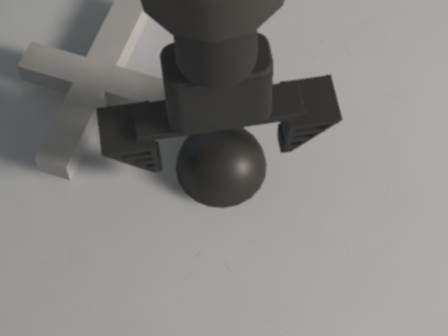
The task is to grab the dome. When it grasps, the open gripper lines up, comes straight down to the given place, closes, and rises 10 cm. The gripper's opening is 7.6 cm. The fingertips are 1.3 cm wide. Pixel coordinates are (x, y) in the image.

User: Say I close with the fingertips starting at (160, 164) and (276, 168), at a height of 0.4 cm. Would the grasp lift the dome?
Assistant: Yes
